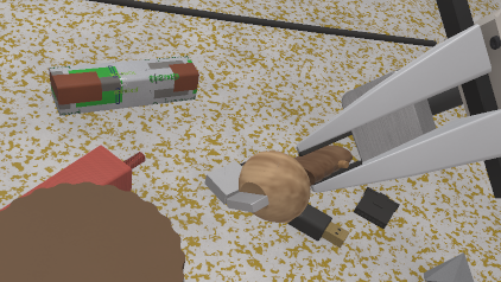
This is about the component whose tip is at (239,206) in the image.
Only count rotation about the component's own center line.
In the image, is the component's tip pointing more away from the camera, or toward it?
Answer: Toward
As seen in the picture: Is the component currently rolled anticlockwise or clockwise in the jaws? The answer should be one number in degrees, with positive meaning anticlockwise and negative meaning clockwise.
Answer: -18
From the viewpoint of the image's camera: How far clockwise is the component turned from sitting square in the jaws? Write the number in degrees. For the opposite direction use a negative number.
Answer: 18
